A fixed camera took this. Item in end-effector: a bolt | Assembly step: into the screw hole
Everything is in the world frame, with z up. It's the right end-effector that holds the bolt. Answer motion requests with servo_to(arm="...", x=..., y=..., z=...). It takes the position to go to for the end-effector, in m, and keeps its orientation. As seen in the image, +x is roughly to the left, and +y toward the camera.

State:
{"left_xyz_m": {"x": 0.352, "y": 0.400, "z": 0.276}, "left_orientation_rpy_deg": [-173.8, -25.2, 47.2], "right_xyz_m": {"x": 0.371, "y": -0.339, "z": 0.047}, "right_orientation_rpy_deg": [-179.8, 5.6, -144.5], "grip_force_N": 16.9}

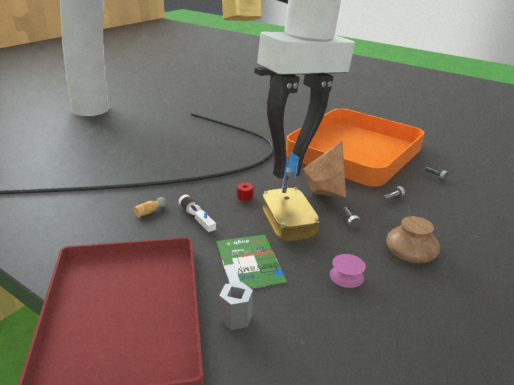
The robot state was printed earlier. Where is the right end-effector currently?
{"x": 0.371, "y": -0.339, "z": 0.047}
